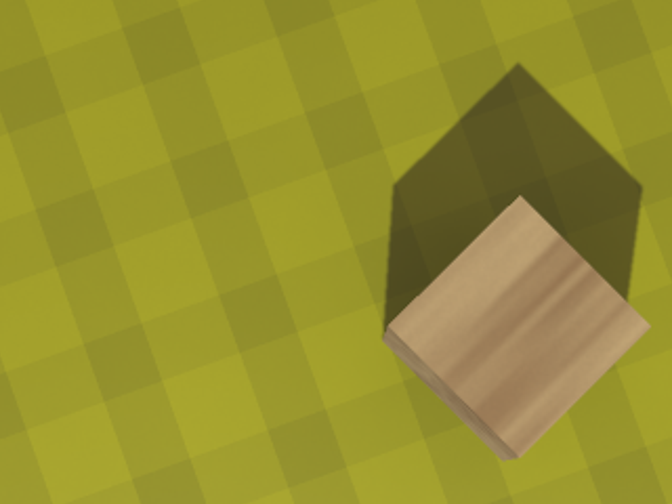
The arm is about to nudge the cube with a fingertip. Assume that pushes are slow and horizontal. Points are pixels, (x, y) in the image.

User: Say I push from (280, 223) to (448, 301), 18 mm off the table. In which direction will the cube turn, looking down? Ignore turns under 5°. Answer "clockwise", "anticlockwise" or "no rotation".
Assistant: no rotation
